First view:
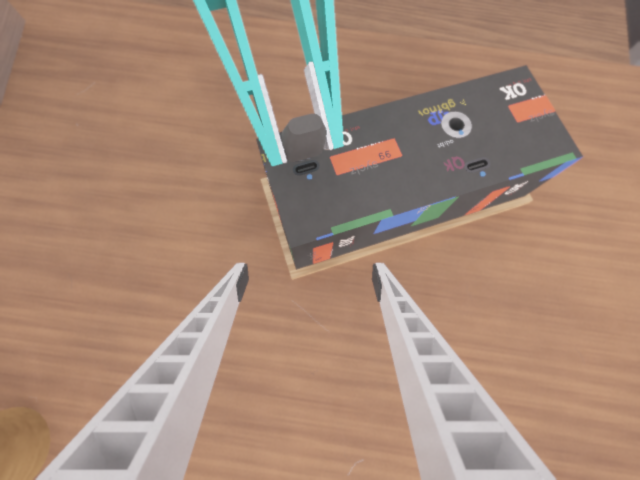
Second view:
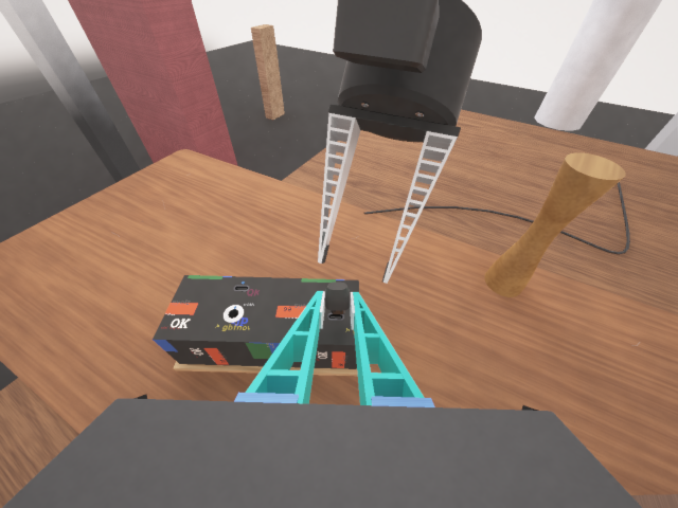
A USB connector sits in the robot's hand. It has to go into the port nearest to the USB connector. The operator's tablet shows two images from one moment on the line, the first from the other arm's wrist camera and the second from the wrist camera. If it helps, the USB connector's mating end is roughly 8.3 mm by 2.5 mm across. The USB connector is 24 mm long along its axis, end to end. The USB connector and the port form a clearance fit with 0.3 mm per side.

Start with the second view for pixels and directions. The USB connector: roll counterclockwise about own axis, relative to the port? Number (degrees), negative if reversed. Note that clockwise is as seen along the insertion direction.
0

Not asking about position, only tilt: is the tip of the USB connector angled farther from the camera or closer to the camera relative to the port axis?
closer

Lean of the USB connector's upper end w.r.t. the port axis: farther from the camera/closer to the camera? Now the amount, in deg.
farther, 7 degrees

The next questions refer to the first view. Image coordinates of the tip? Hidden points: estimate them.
(301, 157)

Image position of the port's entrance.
(306, 167)

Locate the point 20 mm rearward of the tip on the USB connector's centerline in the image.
(304, 131)

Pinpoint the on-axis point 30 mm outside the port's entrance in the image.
(304, 119)

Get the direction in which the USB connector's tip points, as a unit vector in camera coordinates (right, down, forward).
[-0.10, 0.18, 0.98]

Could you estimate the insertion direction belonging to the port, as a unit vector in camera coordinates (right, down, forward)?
[-0.02, 0.29, 0.96]

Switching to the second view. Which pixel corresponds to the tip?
(338, 312)

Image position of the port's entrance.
(335, 316)

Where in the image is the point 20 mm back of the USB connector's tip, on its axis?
(337, 291)

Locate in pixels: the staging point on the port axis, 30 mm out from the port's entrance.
(336, 289)

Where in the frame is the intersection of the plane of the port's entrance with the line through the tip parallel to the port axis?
(337, 318)

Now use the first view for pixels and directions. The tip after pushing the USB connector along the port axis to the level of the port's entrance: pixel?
(302, 166)

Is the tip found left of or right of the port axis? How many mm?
left, 1.5 mm

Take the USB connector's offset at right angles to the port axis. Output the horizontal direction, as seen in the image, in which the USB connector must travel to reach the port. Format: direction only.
right
